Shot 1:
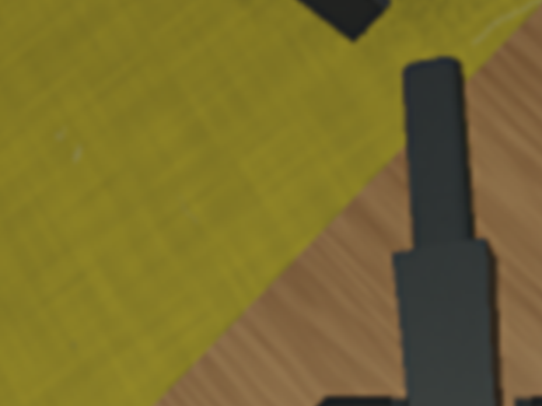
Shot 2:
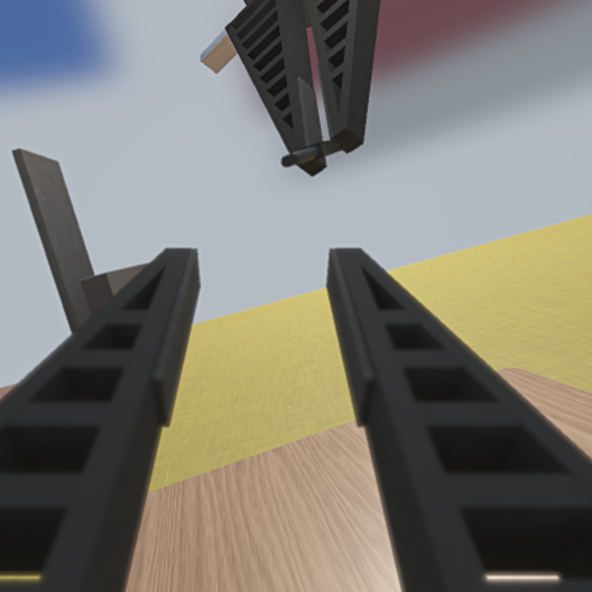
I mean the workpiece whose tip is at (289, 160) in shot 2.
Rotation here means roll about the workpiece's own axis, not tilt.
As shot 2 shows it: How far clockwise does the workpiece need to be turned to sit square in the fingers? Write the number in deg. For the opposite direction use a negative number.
-13
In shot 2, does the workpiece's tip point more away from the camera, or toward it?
toward
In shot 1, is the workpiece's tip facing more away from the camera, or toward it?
away
